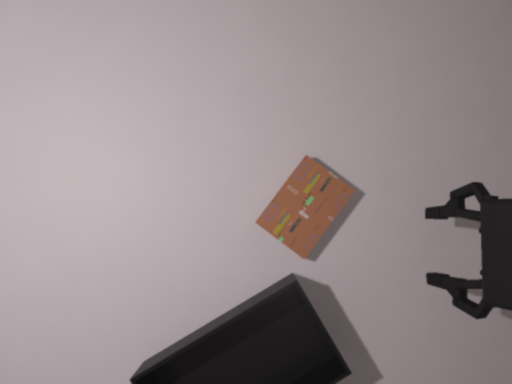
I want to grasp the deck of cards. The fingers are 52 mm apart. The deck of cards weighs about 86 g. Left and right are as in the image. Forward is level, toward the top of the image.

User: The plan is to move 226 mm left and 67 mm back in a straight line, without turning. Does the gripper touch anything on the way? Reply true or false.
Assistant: true
